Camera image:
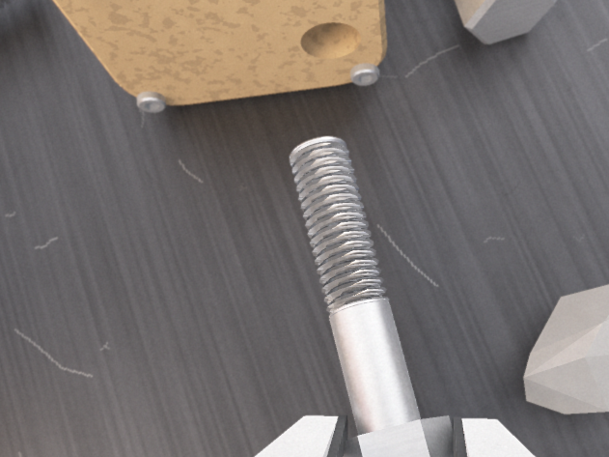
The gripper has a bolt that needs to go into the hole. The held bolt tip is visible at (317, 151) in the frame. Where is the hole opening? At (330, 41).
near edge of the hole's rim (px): (329, 22)
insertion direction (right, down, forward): [-0.09, -0.97, 0.21]
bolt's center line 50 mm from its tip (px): (381, 397)
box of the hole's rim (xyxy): [300, 22, 360, 58]

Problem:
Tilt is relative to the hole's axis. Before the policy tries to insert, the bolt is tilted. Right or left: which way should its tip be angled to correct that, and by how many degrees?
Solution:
Right, 8.9 degrees

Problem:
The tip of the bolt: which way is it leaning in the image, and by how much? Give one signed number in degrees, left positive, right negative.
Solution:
8.9°
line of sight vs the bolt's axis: 63.9°
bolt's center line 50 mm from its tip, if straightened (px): (339, 404)
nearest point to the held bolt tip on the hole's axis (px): (341, 151)
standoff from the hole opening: 24.5 mm
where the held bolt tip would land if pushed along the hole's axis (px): (307, 39)

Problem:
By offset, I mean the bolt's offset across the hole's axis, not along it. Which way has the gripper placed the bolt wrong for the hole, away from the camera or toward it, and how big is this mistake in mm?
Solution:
Toward the camera, 1.1 mm.

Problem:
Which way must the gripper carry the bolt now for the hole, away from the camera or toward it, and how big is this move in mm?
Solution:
Away from the camera, 1.1 mm.
